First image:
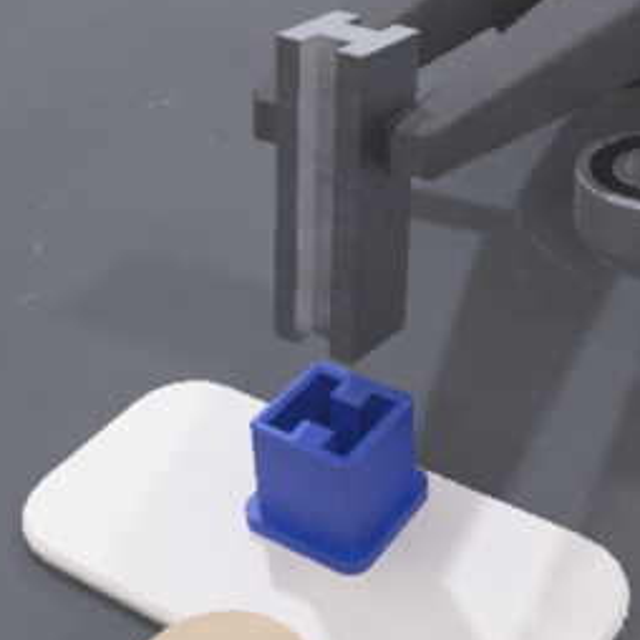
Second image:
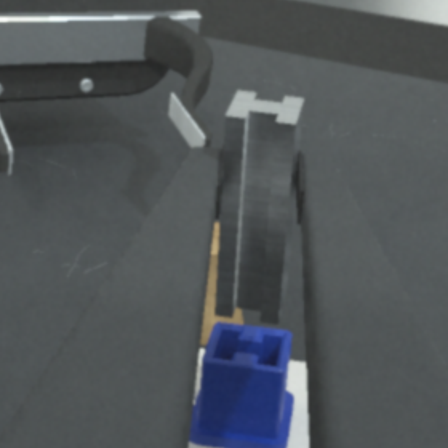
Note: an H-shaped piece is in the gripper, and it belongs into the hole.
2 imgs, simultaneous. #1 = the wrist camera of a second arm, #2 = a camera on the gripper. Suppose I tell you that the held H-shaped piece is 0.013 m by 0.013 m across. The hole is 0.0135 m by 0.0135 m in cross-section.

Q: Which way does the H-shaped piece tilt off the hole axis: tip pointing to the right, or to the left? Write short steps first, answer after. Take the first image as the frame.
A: Tip at (340, 331)
30 mm back along its center line: (345, 133)
If it were straight, that would be at (329, 144)
The difference has a component of 17.5 px to the right
At about 7.7 px/mm, that's 17.5 / 7.7 = 2.3 mm
Its top leans asin(2.3 / 30) = 4° that way, so its tip points to the left
Answer: left

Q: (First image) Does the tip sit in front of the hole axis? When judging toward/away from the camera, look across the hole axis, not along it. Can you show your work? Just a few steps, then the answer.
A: The first image: tip at (340, 331), hole at (331, 409)
The second image: tip at (251, 302), hole at (248, 344)
Let g be the gap along the axis, d the offset away from the first image's camera, and s the offset to the right in the first image
s ≈ 1.9 mm
In the first image it looks 10.6 mm out along the axis: 0.76 g + 0.65 d = 10.6
In the second image it looks 8.5 mm out along the axis: 0.87 g - 0.41 d - 0.26 s = 8.5
Solving: g = 11.6 mm, d = 2.7 mm
Answer: no

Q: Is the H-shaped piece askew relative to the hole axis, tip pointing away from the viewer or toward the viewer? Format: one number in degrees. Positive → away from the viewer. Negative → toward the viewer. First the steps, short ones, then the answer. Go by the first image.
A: Tip at (340, 331)
30 mm back along its center line: (345, 133)
If it were straight, that would be at (329, 144)
The difference has a component of 11.5 px away from the viewer
At about 3.73 px/mm, that's 11.5 / 3.73 = 3.1 mm
Its top leans asin(3.1 / 30) = 6° that way, so its tip points toward the viewer
Answer: -6

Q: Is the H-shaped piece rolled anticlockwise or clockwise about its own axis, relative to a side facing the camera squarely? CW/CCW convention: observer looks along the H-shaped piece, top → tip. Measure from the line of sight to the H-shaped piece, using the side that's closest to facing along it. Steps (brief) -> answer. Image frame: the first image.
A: Across its tip, its midline runs from (303, 316) to (378, 346)
Square to the camera, that would run from (293, 329) to (386, 332)
So it's rolled about 35° clockwise
Answer: clockwise

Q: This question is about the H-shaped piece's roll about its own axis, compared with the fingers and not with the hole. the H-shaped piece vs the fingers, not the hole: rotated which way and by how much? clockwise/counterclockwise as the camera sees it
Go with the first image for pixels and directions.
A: clockwise, 8°

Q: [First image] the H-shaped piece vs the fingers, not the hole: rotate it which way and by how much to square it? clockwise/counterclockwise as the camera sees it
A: counterclockwise, 8°

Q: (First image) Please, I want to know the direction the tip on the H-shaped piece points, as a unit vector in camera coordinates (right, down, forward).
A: [-0.04, 0.92, 0.40]

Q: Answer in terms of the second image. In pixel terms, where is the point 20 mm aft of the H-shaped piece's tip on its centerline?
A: (257, 217)

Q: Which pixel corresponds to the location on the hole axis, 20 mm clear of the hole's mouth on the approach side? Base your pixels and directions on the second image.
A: (255, 258)

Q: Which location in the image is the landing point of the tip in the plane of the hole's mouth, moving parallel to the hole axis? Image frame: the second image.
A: (247, 352)

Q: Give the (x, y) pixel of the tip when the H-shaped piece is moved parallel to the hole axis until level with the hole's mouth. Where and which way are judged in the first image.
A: (344, 395)
